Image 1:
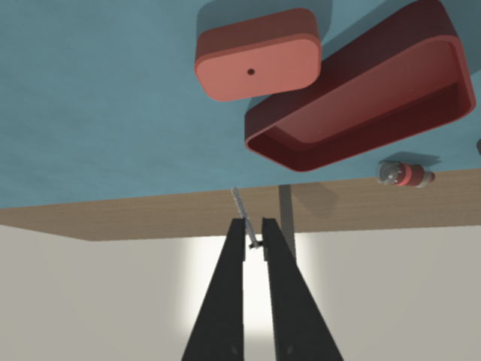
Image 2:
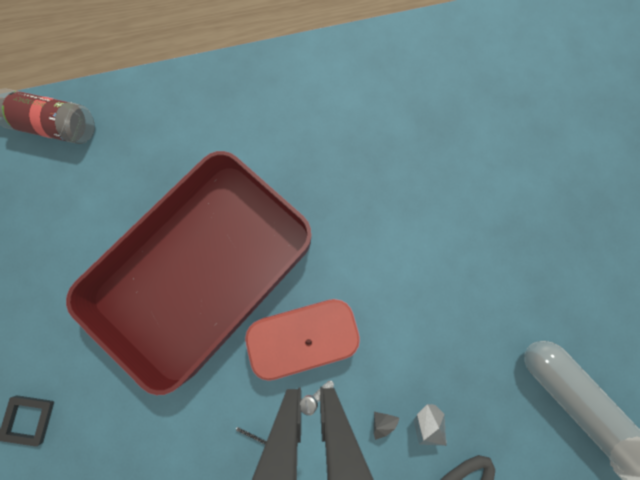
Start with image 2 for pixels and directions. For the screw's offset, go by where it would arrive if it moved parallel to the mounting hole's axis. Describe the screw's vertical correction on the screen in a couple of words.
Move it up
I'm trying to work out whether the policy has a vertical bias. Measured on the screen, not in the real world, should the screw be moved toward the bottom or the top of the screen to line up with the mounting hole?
Top
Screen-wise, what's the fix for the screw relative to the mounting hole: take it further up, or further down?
Take it further up on the screen.
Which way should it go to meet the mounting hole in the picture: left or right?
Left
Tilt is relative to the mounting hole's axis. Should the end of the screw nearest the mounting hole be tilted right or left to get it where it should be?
left
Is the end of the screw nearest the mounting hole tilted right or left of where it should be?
right
